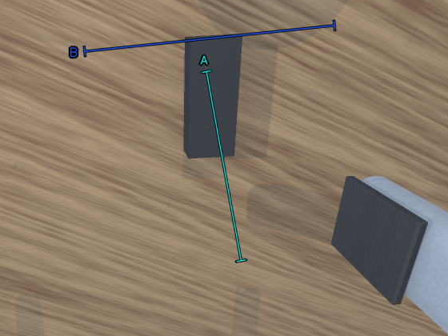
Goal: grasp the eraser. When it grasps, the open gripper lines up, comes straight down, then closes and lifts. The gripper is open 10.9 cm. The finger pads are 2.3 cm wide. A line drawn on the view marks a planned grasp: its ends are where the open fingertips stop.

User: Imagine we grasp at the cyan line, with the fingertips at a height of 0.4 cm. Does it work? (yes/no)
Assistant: no
